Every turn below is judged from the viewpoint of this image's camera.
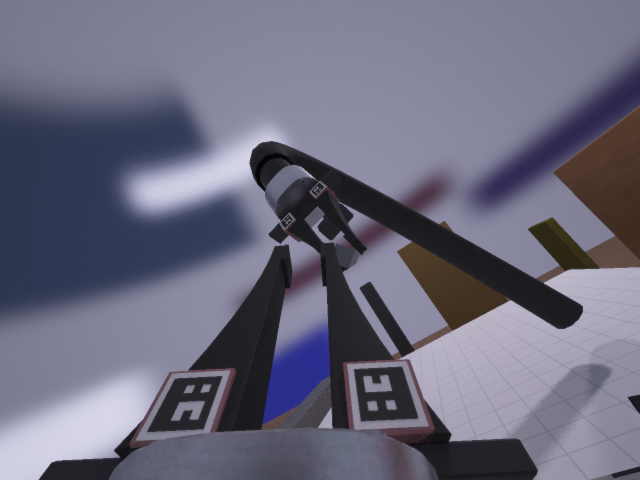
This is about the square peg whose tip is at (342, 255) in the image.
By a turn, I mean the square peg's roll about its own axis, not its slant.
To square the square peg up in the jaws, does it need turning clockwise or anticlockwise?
Clockwise

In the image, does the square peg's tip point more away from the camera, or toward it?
Toward
